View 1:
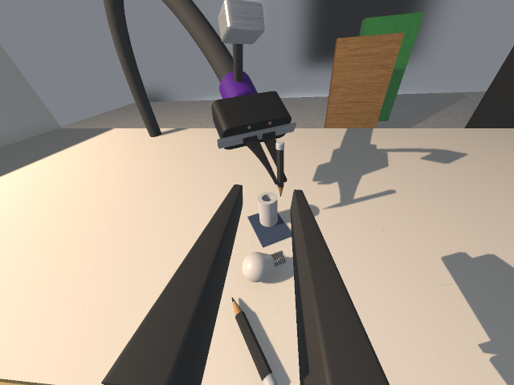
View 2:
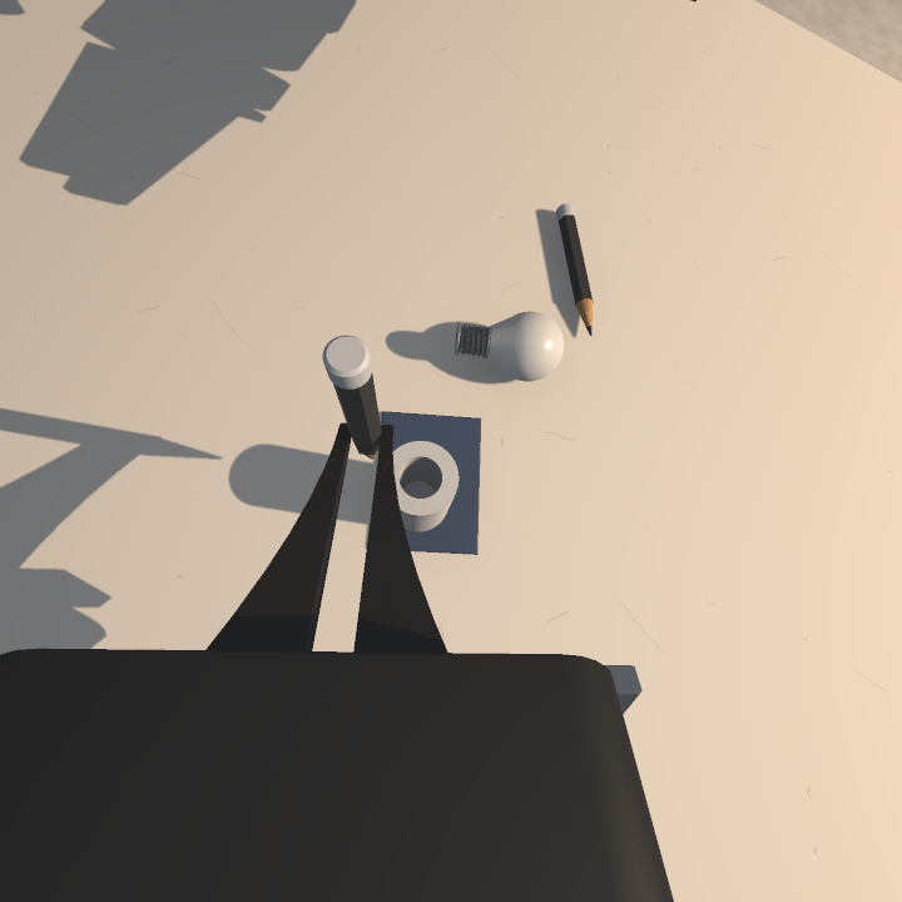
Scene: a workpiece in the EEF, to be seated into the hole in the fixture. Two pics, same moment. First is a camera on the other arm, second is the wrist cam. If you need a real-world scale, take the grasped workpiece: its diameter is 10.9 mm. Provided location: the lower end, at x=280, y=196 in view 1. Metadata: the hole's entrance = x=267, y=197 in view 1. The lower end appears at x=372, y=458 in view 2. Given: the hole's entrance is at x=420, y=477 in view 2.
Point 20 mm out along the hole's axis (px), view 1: x=266, y=187
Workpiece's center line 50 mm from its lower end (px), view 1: x=280, y=168
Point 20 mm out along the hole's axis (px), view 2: x=422, y=464
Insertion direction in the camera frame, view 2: [-0.08, 0.29, 0.95]
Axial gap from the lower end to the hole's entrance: 0.1 mm
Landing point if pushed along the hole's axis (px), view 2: x=372, y=458
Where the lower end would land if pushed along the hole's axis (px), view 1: x=280, y=196
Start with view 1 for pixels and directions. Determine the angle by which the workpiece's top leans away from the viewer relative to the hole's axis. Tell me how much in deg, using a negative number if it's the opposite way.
0
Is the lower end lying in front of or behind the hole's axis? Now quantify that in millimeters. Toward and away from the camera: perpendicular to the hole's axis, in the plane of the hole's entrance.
Behind, 1.8 mm
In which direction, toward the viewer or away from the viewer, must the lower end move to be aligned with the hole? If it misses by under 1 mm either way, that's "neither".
Toward
